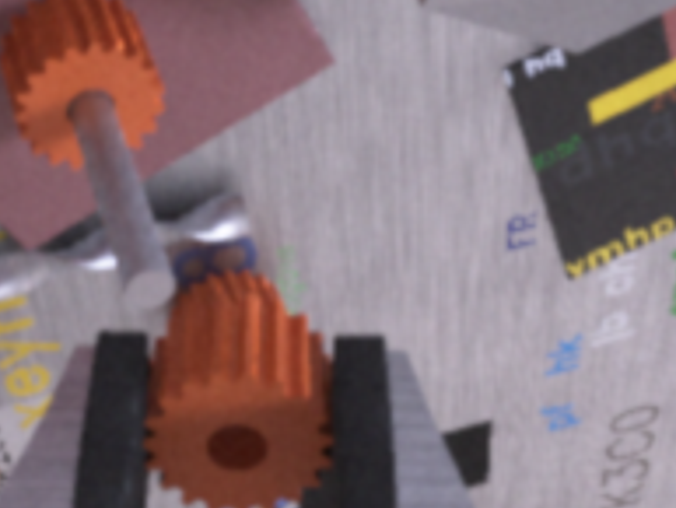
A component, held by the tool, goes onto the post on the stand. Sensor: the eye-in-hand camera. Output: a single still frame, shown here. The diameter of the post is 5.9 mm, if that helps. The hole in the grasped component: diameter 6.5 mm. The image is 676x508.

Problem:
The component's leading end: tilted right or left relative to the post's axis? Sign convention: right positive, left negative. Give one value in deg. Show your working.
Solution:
Leading end at x=240, y=365
10 mm back along its center line: x=238, y=424
If it were straight, that would be at x=264, y=432
The difference has a component of 22.9 px left
At about 9.43 px/mm, that's 22.9 / 9.43 = 2.4 mm
Its tail end leans asin(2.4 / 10) = 14° that way, so its leading end points right
Answer: 14
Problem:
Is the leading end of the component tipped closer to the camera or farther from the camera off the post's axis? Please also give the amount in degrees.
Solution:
12° farther
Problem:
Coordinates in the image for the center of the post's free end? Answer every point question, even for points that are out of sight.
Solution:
x=150, y=289
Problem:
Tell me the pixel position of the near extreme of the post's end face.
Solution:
x=143, y=272
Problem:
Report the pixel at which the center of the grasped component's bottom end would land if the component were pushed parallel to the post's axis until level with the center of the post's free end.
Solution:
x=209, y=280
